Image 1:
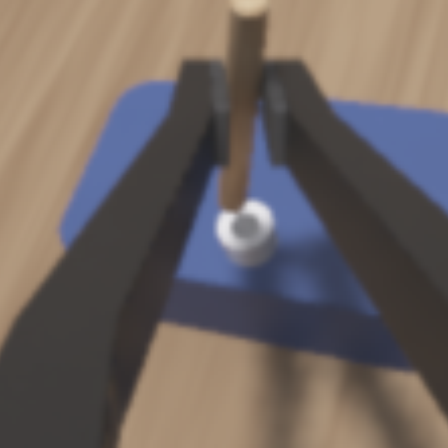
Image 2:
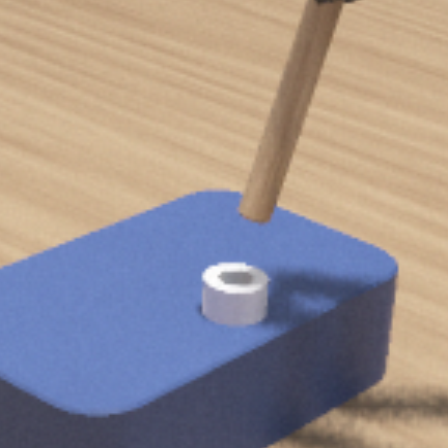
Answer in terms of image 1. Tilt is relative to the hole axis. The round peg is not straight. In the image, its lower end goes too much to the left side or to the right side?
left

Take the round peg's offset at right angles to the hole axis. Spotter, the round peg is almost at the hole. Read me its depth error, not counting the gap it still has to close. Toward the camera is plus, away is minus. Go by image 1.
+2.4 mm

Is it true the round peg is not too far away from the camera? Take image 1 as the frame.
Yes

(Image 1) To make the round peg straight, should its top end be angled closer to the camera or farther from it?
It should be angled farther from the camera.
